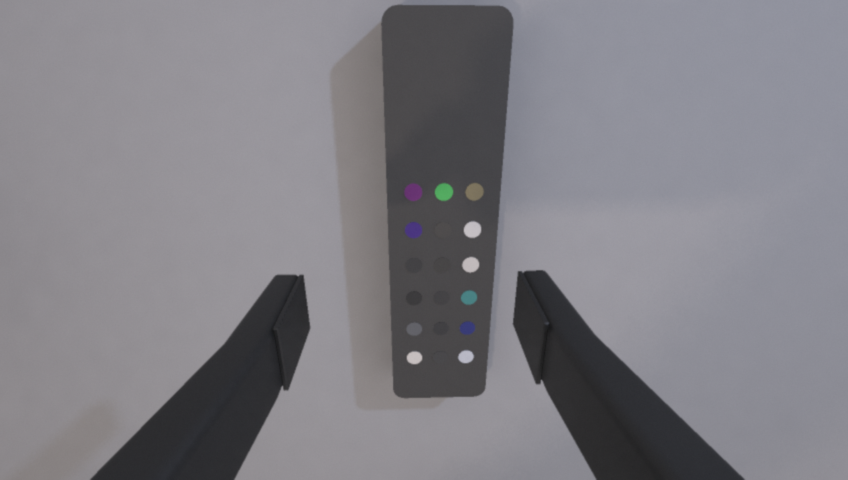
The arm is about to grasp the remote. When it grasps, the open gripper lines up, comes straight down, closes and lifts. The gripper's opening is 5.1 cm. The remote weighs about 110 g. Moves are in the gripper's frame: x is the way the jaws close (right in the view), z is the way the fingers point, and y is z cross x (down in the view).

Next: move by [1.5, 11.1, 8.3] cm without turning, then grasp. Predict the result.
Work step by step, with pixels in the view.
Open fingertips: [394, 400] and [490, 397]
Their height above the table: 0.6 cm
Way in: clear.
Between the pads: nothing. They close 0.5 cm to the side of it.
Answer: The fingers miss it, and close on air.

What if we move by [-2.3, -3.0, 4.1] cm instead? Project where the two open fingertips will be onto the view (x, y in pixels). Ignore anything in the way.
[247, 146] and [416, 145]

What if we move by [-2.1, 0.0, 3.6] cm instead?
[264, 243] and [424, 240]

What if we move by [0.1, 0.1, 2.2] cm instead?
[326, 264] and [501, 262]

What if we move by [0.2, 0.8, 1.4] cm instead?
[328, 297] and [508, 294]

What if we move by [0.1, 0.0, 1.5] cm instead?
[321, 272] and [504, 269]

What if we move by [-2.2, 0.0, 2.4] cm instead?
[247, 260] and [421, 257]
